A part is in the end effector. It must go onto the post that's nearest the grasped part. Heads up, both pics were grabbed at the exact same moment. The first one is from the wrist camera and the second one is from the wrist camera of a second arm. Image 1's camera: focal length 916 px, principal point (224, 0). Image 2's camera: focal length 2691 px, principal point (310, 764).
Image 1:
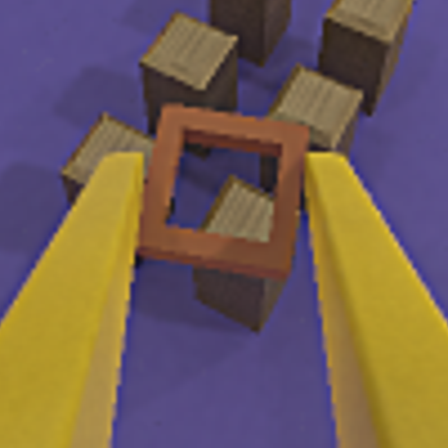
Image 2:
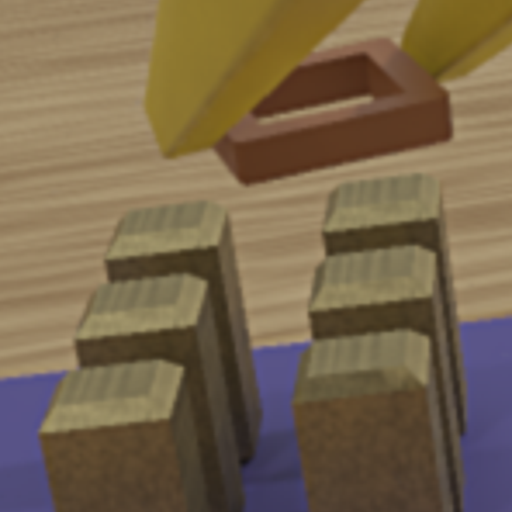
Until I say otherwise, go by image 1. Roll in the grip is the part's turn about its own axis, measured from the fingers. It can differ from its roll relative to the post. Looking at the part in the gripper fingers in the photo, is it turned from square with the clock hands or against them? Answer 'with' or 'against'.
with

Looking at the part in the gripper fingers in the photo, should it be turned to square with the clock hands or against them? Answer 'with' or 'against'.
against

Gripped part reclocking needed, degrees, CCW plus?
+10°

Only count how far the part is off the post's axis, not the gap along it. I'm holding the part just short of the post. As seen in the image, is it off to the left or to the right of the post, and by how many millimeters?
To the left, 3.8 mm

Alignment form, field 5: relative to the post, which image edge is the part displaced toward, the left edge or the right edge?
Left edge

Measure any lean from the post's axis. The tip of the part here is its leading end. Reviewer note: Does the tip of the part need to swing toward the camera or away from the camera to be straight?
The tip needs to swing 3° toward the camera.

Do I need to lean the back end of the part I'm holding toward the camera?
No.

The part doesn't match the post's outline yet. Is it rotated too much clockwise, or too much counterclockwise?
It's rotated too much counterclockwise.

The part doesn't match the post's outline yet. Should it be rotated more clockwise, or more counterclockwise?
It should be rotated more clockwise.

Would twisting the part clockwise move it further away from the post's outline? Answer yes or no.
No

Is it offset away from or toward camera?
Toward
